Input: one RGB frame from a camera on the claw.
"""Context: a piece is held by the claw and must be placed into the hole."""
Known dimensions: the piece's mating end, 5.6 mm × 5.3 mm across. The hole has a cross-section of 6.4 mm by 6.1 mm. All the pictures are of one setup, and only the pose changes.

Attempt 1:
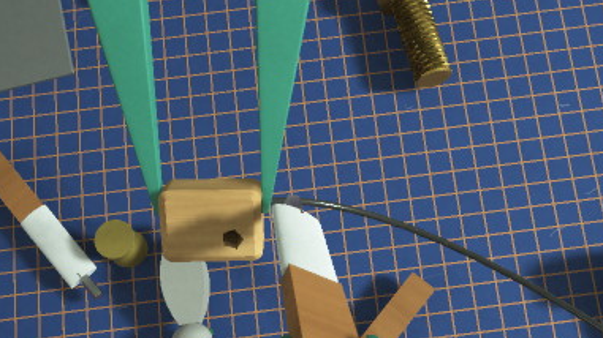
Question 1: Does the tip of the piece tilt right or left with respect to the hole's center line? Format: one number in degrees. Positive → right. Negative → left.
-4
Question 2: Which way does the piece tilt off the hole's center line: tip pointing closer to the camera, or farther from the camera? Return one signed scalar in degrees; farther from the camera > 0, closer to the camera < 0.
-3
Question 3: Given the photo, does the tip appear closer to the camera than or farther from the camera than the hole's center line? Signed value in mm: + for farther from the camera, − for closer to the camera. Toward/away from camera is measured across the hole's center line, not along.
-14.3
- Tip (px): (292, 202)

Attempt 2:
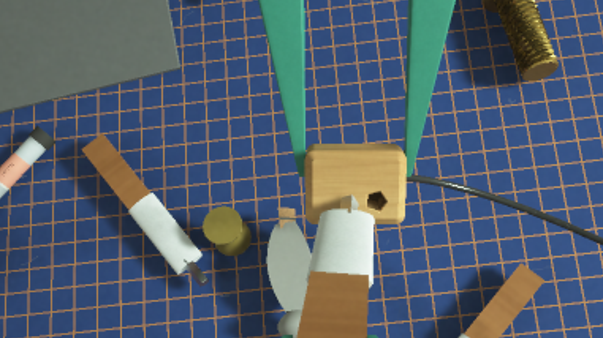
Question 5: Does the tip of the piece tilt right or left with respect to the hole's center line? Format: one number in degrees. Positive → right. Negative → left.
4
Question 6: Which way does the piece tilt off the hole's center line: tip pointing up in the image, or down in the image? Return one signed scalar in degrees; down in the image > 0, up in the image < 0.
-6
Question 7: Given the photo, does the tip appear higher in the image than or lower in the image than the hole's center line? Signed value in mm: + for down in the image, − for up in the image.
0.2
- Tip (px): (348, 202)
